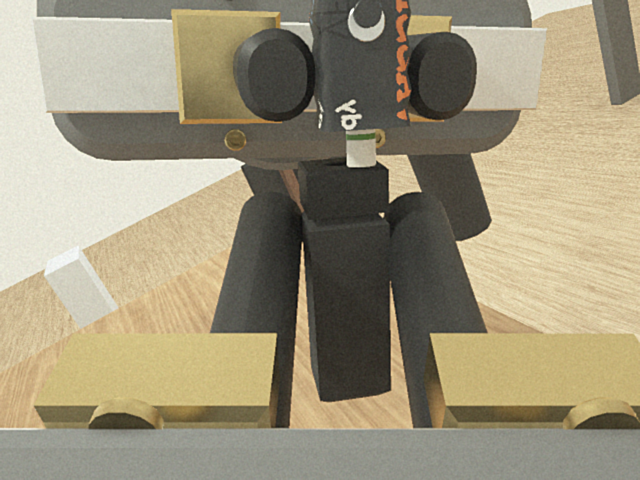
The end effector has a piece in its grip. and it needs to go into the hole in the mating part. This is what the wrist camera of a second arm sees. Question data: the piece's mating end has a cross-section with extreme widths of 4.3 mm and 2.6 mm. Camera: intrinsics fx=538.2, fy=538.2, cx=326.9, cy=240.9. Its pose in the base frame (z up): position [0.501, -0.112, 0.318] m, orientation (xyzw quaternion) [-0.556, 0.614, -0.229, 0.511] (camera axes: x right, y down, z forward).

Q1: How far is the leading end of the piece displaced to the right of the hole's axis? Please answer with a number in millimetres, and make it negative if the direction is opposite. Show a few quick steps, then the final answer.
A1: Tip at (361, 165), hole at (340, 163)
Gap along the axis ≈ 0.2 mm
Pushed straight in, it lands at (361, 166)
Its miss has a component of 20.6 px right
Scale that way ≈ 6.62 px/mm
Offset = 20.6 / 6.62 = 3.1 mm
Answer: 3.1
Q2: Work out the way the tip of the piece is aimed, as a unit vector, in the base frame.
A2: [-0.13, 0.31, -0.94]
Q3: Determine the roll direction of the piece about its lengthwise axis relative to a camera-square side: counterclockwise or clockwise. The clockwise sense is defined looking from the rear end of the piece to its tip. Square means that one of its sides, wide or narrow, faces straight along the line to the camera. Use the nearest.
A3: Counterclockwise
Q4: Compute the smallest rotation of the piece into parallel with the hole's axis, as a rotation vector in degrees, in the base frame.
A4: [0, 0, 0]
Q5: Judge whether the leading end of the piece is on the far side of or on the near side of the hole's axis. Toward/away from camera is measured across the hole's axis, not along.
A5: Near side
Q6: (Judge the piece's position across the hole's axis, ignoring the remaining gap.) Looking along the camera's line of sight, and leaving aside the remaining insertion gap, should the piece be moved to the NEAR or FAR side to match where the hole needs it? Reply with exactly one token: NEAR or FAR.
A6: FAR
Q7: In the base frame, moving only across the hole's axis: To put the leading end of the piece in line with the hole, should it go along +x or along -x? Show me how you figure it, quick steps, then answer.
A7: Move right ≈ -3.1 mm, along [0.11, -0.94, -0.33]
Move to the far side ≈ 2.9 mm, along [0.98, 0.15, -0.09]
x: -3.1 × 0.11 + 2.9 × 0.98 = 2.5 mm
Answer: +x
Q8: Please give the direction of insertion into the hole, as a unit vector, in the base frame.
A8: [-0.13, 0.31, -0.94]
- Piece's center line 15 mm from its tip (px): (358, 58)
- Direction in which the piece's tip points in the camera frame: [0.05, 0.94, 0.33]
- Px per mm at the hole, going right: 6.5
